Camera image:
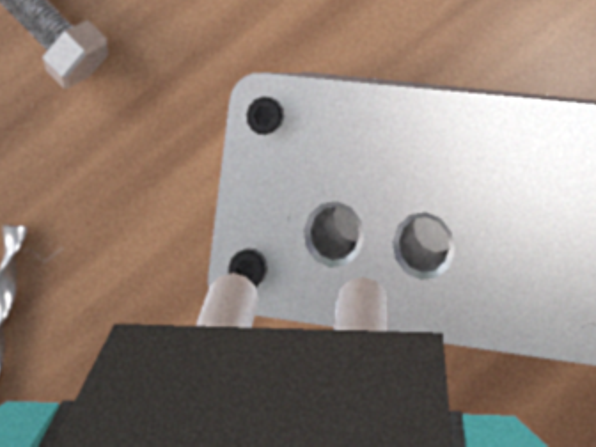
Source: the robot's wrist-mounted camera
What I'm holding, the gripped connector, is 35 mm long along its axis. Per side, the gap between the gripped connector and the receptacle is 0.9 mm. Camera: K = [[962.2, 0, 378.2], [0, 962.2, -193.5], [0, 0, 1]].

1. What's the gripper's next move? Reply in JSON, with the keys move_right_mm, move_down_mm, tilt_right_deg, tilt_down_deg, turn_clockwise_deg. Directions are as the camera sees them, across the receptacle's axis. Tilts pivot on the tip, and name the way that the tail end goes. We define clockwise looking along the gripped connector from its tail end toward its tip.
{"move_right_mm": 0.7, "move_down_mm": 1.0, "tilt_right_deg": -8, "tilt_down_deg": -17, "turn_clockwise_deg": 3}

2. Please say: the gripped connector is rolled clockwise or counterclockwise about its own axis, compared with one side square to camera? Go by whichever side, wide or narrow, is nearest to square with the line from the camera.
counterclockwise
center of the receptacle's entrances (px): (378, 239)
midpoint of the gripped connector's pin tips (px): (297, 300)

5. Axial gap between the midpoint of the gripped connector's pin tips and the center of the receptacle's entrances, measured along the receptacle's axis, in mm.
Hard to tell from nearly end-on: about 36 to 51 mm. A look from the side would settle it.
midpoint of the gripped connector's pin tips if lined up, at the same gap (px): (304, 313)
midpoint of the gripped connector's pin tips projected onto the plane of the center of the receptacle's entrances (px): (372, 231)
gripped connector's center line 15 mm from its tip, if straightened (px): (249, 345)
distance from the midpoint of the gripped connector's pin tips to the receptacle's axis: 1.3 mm
